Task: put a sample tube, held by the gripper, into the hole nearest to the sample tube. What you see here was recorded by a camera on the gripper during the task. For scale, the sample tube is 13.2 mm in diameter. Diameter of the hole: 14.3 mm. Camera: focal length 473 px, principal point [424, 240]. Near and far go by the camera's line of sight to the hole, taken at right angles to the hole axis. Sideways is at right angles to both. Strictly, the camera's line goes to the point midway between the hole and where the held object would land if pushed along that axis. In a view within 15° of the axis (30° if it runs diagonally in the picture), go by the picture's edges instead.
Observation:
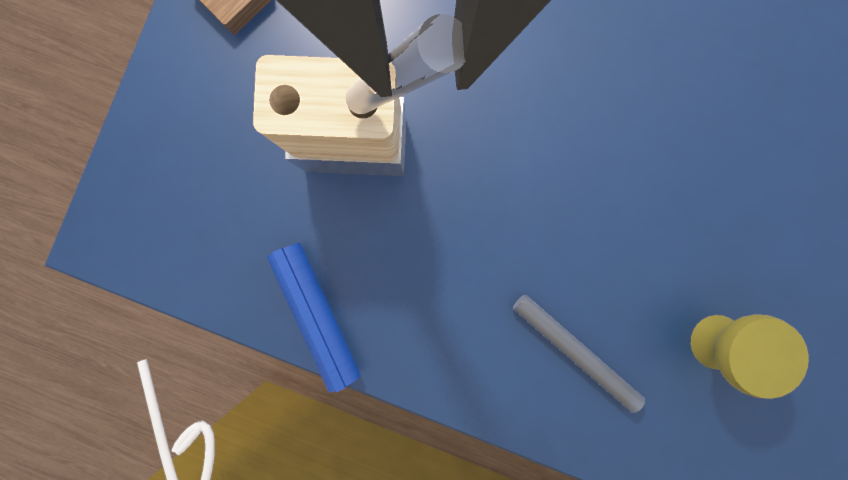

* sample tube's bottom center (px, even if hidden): [360, 98]
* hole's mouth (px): [362, 103]
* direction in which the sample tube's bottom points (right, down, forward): [-0.32, -0.15, 0.94]
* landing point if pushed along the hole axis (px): [362, 105]
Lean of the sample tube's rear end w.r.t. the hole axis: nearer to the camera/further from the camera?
nearer
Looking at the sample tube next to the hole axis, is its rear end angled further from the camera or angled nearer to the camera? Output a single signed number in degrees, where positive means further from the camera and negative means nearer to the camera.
-17
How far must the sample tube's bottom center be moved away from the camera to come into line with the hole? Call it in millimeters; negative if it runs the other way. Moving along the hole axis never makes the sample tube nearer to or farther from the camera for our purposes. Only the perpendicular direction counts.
+1
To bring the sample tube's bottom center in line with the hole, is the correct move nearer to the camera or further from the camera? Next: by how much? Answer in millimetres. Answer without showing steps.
further, 1 mm
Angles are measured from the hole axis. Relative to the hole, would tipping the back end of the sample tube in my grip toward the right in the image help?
No
